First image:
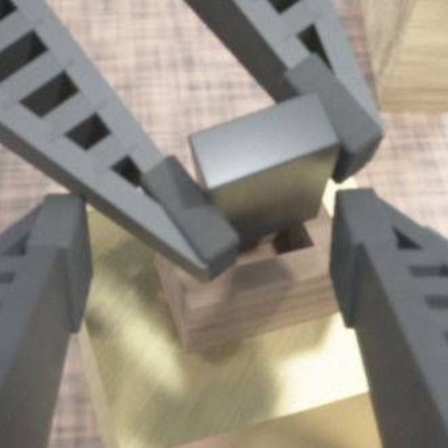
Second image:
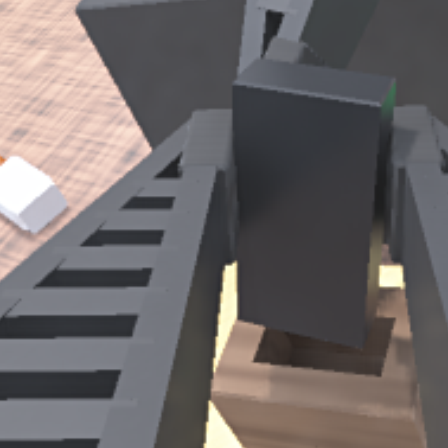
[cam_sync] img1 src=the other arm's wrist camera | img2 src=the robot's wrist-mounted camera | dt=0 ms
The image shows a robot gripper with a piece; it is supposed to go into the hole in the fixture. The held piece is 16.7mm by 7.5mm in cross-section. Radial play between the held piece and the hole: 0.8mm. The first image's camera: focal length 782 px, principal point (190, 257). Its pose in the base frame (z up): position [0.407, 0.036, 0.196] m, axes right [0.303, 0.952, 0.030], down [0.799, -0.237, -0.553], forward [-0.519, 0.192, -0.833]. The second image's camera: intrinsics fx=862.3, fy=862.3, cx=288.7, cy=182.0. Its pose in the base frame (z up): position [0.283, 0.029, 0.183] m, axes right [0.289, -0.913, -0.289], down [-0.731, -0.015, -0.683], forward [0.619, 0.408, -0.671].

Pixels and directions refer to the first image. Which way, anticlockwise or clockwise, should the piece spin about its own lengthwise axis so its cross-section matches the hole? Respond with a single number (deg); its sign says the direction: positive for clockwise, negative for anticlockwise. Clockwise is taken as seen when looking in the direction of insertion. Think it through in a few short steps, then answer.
Across its tip, its midline runs from (211, 232) to (308, 197)
Matched to the hole, that would run from (210, 231) to (309, 198)
So it's rolled about 1° anticlockwise
Answer: 1

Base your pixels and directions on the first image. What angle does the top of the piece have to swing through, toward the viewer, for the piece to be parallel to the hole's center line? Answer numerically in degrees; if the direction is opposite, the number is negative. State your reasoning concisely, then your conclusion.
If it were straight, the piece would be seen about 37° from end-on
It's seen about 15° from end-on
Its top leans 37 - 15 = 22° toward the viewer, so its tip points away from the viewer
Answer: -22

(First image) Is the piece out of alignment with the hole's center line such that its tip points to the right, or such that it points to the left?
Right

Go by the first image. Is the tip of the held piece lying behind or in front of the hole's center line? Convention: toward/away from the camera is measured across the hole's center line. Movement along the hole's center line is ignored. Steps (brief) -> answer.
The first image: tip at (259, 214), hole at (254, 237)
The second image: tip at (307, 318), hole at (323, 340)
Let g be the gap along the axis, d the offset away from the first image's camera, and s the offset to the right in the first image
s ≈ 0.3 mm
In the first image it looks 3.8 mm out along the axis: 0.58 g + 0.81 d = 3.8
In the second image it looks 3.4 mm out along the axis: 0.61 g - 0.34 d + 0.72 s = 3.4
Solving: g = 5.6 mm, d = 0.7 mm
Answer: Behind

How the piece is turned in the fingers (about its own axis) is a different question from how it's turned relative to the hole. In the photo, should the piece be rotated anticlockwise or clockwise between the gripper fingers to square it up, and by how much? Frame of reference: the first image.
It should be rotated 18° anticlockwise between the fingers.

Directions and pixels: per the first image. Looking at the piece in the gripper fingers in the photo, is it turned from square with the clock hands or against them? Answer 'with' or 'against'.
with

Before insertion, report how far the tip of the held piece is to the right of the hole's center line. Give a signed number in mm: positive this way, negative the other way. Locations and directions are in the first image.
0.3
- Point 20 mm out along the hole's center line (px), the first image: (267, 158)
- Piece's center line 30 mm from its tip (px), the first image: (262, 150)
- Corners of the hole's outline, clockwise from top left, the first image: (193, 229), (294, 204), (315, 246), (210, 272)
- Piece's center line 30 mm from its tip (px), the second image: (313, 110)
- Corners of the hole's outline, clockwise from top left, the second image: (272, 307), (396, 317), (380, 376), (252, 362)
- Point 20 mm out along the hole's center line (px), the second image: (279, 246)
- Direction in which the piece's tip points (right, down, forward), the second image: [-0.01, 0.86, 0.51]
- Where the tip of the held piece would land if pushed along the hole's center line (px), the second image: (318, 342)
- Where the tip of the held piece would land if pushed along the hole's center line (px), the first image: (256, 235)

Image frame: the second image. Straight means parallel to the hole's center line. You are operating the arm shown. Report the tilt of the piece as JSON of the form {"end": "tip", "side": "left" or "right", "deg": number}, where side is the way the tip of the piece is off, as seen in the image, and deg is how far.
{"end": "tip", "side": "left", "deg": 21}

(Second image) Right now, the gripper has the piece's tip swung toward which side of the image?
Left
